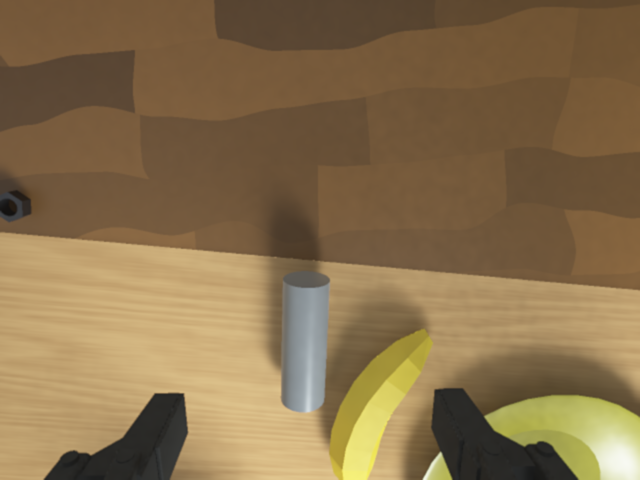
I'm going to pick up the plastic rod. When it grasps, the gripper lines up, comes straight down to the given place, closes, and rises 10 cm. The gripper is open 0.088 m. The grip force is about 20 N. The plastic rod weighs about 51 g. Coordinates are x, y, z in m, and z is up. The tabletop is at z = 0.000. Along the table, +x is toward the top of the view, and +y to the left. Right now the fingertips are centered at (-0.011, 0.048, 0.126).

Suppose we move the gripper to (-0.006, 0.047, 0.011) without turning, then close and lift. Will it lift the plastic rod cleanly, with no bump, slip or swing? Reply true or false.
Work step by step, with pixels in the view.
Open fingertips: (240, 282) and (380, 280)
Their height above the table: 0.011 m
Way in: clear.
The fingers overlap it by 0.018 m from their tips.
Width at the pads: 0.029 m
Once gripped, the pads press on it head-on.
Weight: about 51 g
Center of mass: (304, 341), 0.039 m horizontally from the middle of where it's gripped
The pads can hold that.
Answer: true

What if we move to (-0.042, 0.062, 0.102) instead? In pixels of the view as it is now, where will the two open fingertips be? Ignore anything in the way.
(174, 438) and (378, 434)

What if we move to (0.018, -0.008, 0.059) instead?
(333, 271) and (507, 269)
